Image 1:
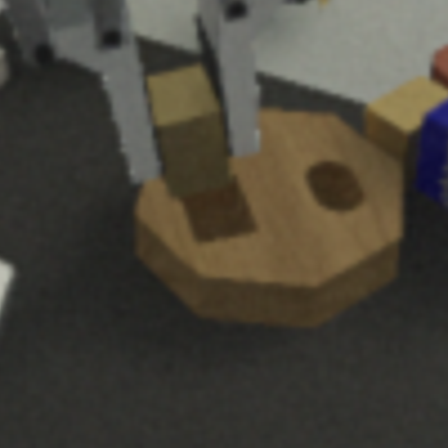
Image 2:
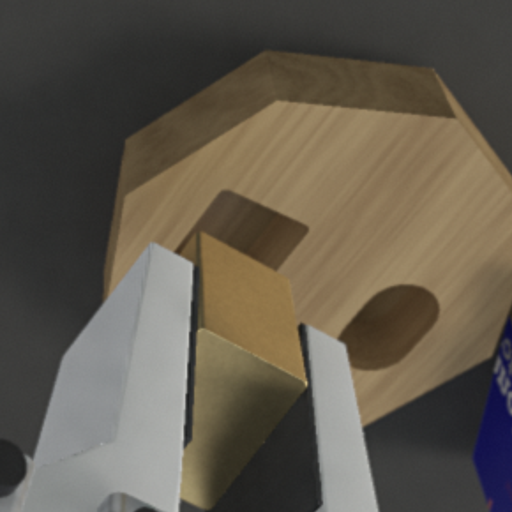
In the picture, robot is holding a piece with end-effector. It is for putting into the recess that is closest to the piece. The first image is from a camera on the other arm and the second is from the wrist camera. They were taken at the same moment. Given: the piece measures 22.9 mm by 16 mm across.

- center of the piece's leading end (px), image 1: (192, 166)
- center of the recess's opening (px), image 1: (216, 207)
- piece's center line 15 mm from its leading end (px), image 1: (183, 116)
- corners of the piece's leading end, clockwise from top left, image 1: (152, 150), (213, 134), (234, 183), (170, 200)
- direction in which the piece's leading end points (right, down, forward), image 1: [0.12, 0.88, 0.46]
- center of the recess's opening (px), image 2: (227, 259)
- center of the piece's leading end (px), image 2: (201, 314)
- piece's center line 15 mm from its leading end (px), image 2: (204, 387)
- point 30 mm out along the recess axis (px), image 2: (246, 420)
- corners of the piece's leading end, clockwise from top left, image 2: (197, 229), (291, 279), (205, 394), (112, 348)
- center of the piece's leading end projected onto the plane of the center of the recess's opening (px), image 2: (196, 243)
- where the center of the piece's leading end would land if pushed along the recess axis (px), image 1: (193, 210)
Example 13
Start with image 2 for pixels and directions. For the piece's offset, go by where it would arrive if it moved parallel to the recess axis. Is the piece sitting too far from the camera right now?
No
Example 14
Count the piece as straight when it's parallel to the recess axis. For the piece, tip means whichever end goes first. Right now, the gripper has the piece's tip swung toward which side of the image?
Right
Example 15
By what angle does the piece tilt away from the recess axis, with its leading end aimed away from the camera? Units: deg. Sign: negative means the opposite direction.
9
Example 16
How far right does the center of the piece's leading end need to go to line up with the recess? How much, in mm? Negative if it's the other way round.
4.7
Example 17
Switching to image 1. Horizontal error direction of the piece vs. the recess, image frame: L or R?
L
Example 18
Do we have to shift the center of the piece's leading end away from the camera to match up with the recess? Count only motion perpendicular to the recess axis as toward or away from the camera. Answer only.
yes
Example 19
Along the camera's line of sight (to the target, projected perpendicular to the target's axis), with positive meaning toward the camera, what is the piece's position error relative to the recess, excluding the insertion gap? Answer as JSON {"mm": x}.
{"mm": 1.1}
